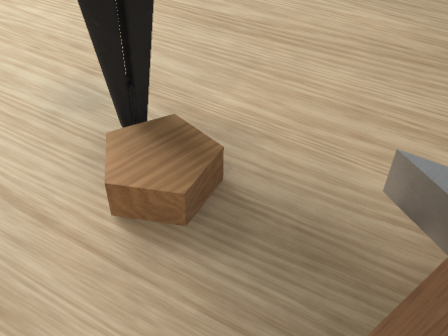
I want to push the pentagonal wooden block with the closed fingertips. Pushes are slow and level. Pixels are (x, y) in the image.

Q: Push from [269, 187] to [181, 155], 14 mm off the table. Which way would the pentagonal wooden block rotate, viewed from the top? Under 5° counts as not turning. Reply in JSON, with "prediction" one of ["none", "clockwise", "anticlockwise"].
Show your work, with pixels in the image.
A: In the image, it goes mostly left.
The center of mass is at [160, 168].
The push's line passes above the center of mass.
Pushing left, above the center of mass, turns it counterclockwise.
Answer: {"prediction": "anticlockwise"}
